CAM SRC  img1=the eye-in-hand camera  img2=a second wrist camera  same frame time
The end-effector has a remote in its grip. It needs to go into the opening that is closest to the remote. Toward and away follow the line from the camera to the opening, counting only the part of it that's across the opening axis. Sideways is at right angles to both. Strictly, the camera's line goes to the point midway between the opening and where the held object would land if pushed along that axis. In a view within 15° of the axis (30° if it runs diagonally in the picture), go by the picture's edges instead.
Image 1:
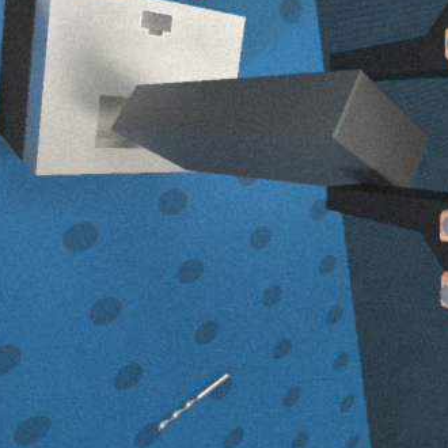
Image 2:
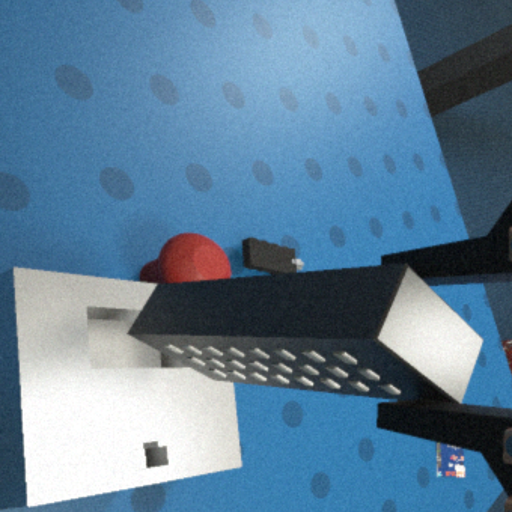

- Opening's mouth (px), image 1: (145, 123)
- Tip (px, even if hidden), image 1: (161, 129)
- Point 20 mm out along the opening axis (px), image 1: (162, 133)
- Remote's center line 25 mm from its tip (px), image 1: (195, 130)
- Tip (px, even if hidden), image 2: (185, 334)
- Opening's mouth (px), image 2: (141, 339)
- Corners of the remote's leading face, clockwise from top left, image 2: (157, 286), (235, 335), (212, 377), (128, 333)
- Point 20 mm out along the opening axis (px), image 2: (173, 328)
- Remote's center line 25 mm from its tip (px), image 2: (223, 334)
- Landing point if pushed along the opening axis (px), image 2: (147, 345)
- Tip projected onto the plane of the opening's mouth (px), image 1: (140, 117)
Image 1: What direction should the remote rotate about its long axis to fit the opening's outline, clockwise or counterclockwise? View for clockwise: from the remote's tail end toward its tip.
Counterclockwise
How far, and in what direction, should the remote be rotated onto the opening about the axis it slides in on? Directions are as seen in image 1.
28 degrees counterclockwise
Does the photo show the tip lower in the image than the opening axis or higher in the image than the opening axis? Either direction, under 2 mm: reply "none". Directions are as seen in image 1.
none
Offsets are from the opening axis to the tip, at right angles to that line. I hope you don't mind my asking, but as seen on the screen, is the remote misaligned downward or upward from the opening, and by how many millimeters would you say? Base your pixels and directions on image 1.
Upward, 1 mm
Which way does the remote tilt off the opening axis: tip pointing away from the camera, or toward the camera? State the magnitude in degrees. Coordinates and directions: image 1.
0 degrees
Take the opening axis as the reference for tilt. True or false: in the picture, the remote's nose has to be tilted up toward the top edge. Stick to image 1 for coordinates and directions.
True
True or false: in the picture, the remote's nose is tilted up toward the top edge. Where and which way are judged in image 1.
False
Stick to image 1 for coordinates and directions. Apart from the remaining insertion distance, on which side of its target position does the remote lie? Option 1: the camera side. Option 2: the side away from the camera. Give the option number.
1
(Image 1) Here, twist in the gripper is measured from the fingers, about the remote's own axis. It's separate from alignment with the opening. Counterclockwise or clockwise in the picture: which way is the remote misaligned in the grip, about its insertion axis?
clockwise
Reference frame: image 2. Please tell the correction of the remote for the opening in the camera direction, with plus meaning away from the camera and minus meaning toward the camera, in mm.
-1 mm
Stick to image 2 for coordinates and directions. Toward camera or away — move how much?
1 mm toward the camera.
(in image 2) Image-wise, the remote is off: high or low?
Low
